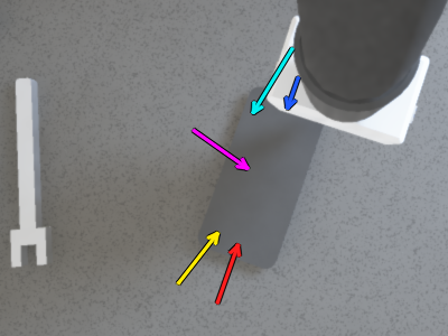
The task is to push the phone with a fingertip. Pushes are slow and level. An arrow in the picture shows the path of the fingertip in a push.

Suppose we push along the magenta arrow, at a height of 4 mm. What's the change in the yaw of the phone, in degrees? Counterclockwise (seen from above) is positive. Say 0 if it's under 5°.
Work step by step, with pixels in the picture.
The push goes from (193, 130) to (247, 168).
In the picture, it goes mostly right.
The center of mass is at (263, 176).
The push's line passes through the center of mass.
Pushing right, through the center of mass, slides it with almost no turn.
Answer: 0
